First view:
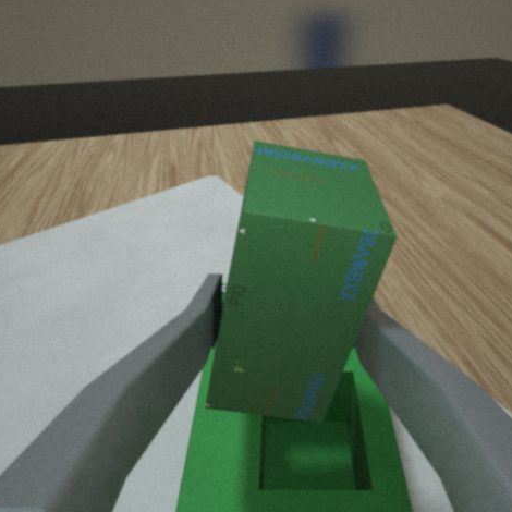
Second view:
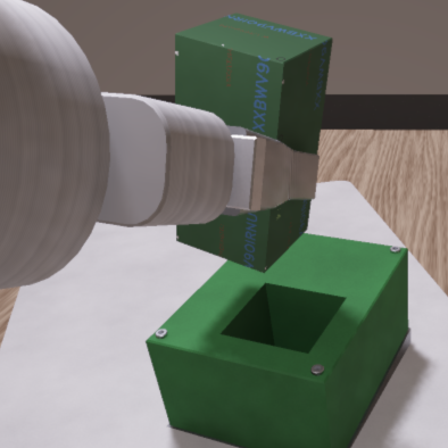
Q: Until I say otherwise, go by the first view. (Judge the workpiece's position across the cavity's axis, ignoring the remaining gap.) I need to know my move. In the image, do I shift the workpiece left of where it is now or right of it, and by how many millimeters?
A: Right of it, 20 mm
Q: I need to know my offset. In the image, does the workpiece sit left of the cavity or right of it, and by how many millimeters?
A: Left of it, 20 mm
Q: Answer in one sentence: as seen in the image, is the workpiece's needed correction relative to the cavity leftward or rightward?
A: Its needed correction is rightward.
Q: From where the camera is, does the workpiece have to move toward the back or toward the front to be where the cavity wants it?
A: front
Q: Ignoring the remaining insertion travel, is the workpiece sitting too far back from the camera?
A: Yes.
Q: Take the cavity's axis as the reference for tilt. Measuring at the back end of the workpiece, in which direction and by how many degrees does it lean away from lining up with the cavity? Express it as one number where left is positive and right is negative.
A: -11°
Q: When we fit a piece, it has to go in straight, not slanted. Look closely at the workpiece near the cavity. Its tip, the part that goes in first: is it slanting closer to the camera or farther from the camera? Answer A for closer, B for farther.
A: A
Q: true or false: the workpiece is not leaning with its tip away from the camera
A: true
